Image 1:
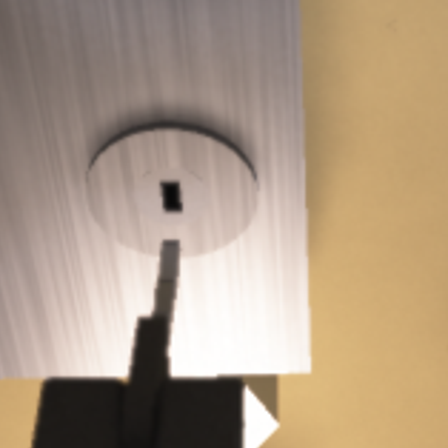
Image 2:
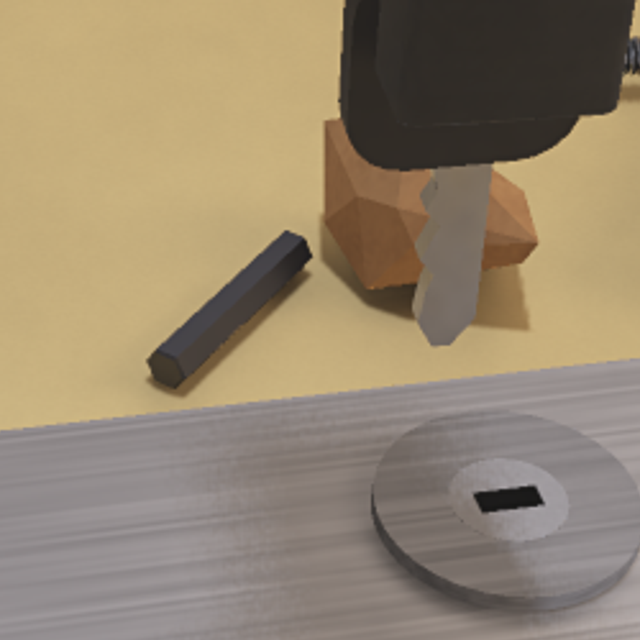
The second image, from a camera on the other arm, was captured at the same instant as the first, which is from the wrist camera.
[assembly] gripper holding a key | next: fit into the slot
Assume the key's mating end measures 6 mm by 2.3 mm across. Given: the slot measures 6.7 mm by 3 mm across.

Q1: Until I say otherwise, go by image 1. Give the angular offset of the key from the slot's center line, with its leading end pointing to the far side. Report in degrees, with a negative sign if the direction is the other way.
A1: 2
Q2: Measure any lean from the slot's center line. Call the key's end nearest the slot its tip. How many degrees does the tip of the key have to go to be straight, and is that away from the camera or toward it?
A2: 2°, toward the camera
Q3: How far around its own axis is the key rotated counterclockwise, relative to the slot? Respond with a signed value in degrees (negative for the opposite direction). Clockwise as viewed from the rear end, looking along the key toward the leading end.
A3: -3
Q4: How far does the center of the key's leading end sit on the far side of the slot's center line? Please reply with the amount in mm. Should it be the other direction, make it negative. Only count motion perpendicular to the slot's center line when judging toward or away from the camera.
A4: -9
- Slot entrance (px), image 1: (171, 196)
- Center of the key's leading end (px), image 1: (172, 244)
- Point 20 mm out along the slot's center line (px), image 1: (163, 289)
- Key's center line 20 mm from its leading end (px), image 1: (158, 349)
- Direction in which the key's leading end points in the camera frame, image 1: [0.06, -0.62, 0.78]
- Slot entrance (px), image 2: (508, 499)
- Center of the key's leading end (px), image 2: (437, 337)
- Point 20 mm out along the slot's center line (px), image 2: (536, 342)
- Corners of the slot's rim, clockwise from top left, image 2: (472, 493), (535, 485), (545, 505), (481, 513)
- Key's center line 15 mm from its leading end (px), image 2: (451, 209)
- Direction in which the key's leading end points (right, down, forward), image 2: [-0.03, 0.75, 0.67]
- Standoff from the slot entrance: 20 mm
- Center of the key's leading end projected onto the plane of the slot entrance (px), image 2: (415, 496)
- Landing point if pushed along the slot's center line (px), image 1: (179, 152)
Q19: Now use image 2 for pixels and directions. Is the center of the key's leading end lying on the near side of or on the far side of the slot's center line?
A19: Near side
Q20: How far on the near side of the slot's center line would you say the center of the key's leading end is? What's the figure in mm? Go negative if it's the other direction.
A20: 2
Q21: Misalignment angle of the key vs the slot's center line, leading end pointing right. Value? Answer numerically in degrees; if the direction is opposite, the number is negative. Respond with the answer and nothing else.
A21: 2
